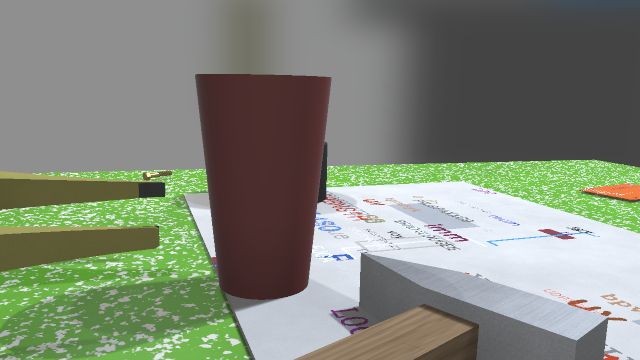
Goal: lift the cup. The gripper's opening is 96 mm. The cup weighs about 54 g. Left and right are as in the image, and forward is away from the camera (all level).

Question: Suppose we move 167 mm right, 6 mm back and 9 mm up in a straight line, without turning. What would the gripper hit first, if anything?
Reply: The cup
